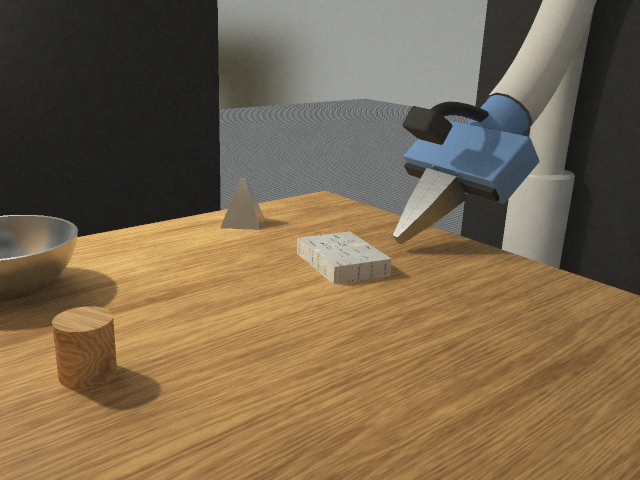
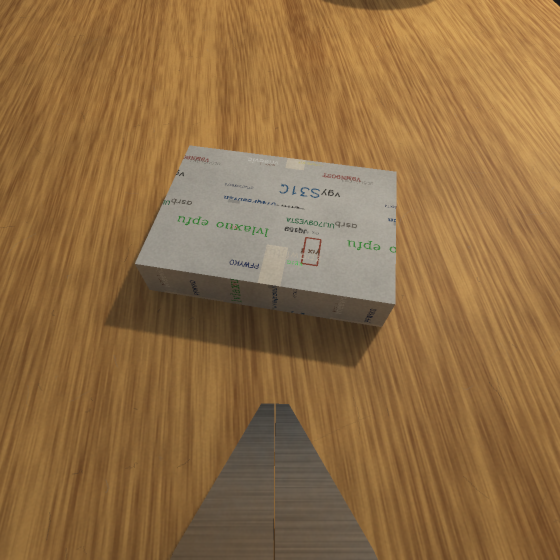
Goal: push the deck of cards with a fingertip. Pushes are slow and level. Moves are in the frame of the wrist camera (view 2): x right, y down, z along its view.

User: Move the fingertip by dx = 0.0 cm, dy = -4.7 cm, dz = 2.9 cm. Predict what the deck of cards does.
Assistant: It slides along with almost no turn.

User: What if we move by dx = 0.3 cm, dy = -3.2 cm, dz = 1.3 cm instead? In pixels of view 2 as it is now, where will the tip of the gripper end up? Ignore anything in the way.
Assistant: [285, 299]
